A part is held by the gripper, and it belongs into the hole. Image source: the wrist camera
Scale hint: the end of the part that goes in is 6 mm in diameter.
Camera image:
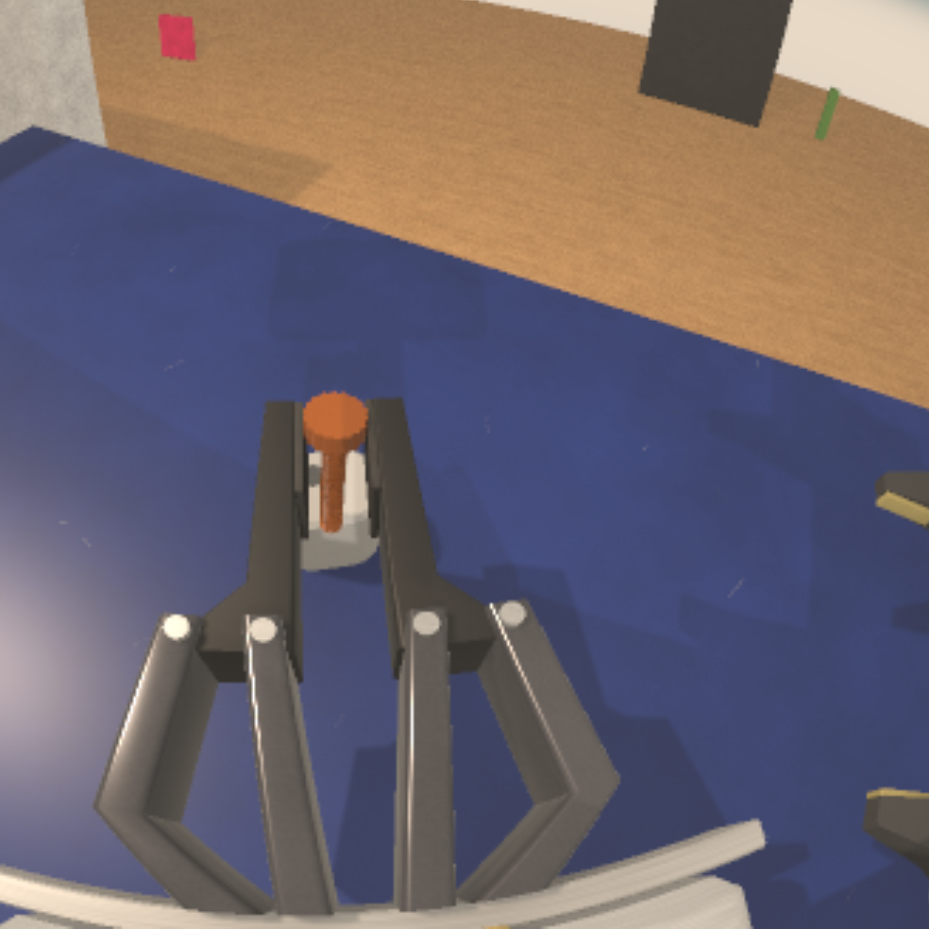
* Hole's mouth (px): (312, 475)
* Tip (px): (331, 524)
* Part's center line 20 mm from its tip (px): (332, 480)
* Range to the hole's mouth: 18.4 cm
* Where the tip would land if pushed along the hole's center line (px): (331, 527)
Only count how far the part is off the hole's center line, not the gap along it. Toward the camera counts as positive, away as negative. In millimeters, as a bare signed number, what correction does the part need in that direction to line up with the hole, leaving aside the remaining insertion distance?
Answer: -17.5
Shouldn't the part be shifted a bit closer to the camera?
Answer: No
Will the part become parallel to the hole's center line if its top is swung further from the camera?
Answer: No
